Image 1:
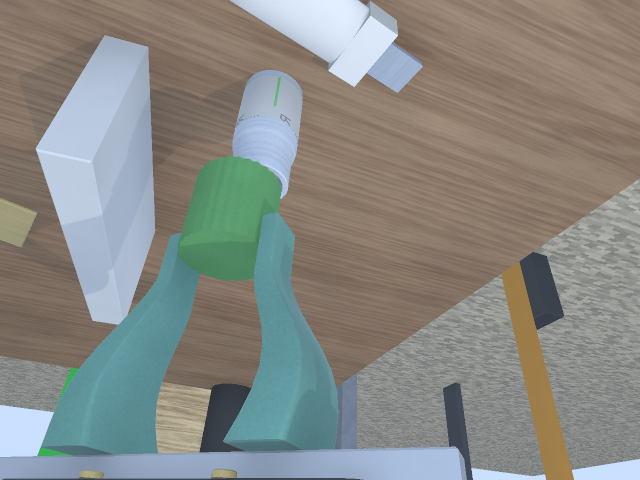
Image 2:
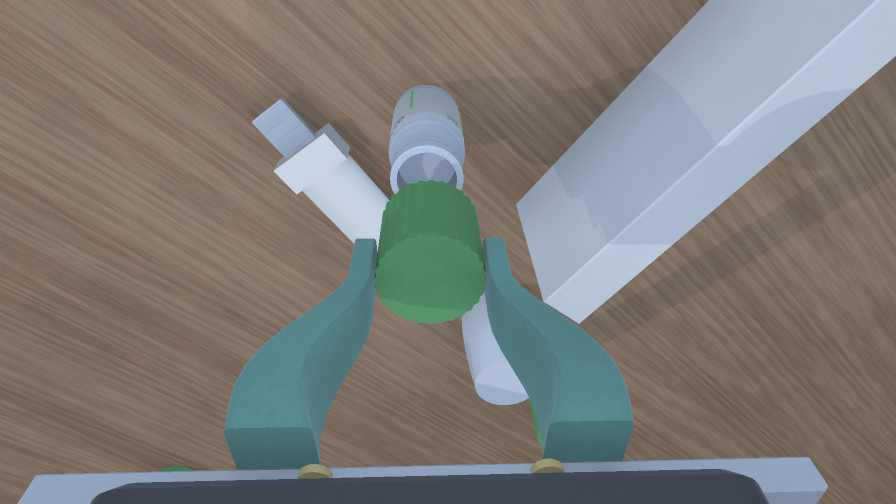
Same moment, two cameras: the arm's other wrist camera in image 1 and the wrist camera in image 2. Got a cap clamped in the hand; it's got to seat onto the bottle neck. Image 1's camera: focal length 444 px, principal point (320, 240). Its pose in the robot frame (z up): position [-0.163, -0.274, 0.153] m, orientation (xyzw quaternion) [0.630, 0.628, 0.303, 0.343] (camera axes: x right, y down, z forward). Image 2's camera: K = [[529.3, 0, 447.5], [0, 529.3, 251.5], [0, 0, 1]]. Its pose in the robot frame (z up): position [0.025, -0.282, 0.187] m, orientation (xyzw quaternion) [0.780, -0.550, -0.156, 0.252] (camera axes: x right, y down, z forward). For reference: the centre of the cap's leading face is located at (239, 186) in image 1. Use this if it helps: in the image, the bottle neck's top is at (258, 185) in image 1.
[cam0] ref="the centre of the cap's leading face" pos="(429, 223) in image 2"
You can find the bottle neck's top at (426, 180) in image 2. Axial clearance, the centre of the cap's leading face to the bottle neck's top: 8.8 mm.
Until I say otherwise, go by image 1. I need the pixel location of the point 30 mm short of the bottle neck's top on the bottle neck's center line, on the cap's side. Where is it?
(246, 253)

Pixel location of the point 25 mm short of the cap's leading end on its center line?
(227, 247)

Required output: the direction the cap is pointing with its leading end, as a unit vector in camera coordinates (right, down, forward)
[0.05, -0.82, 0.58]

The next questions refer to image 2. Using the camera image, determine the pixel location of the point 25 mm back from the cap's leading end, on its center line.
(430, 273)

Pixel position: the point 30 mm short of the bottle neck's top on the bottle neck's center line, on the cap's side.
(427, 234)

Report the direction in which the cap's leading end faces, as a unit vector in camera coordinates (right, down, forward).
[-0.03, -0.56, 0.83]

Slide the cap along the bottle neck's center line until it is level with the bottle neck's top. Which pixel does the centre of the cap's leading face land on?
(429, 208)

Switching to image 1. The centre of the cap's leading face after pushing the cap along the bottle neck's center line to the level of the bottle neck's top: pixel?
(243, 168)

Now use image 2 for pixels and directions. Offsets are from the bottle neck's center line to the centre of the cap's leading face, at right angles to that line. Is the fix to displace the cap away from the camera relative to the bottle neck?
No

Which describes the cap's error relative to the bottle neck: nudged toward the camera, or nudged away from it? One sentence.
It's nudged away from the camera.

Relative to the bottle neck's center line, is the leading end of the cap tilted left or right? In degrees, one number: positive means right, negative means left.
0

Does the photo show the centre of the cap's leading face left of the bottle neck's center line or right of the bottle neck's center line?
Right

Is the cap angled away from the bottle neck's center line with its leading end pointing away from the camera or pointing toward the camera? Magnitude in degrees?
0°

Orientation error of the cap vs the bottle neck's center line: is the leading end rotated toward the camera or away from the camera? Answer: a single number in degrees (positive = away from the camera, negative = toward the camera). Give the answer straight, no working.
0
